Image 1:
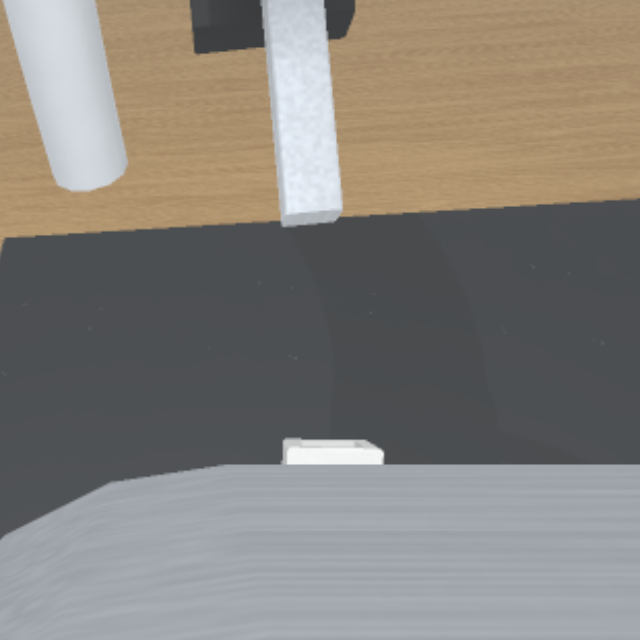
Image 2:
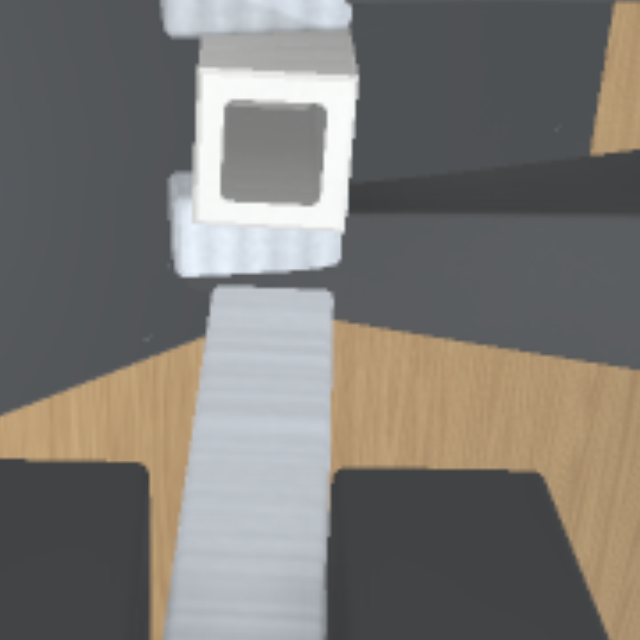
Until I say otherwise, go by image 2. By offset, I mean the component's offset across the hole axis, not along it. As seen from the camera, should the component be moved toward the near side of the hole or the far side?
near
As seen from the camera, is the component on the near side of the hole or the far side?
far
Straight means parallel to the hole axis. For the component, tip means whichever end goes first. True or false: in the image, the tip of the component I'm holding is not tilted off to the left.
True
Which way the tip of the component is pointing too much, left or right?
It points too much to the right.
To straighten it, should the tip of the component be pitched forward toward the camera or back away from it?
The tip should be pitched back away from the camera.
